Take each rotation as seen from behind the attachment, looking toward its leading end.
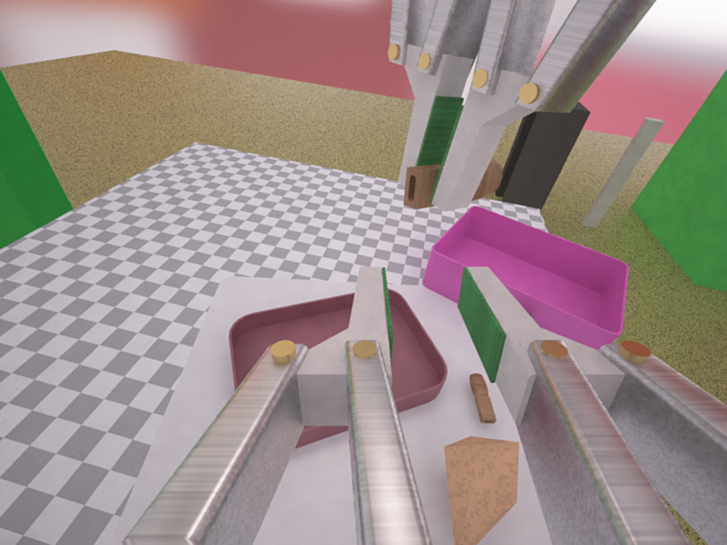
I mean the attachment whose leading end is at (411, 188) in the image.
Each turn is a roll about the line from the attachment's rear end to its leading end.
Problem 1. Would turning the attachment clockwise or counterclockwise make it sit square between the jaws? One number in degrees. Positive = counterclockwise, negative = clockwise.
13.8
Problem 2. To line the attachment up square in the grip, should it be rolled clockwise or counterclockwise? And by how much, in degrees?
Counterclockwise, 13.8°
